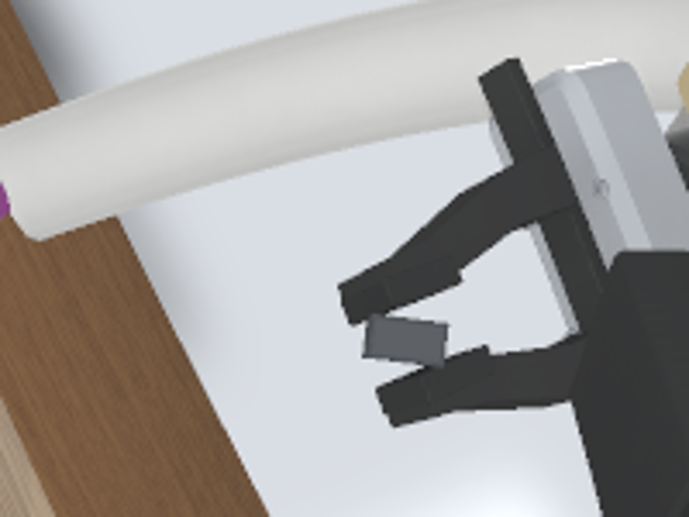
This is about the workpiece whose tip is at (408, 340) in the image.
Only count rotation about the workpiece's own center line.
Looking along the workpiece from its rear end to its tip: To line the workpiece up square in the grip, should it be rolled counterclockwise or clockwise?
clockwise
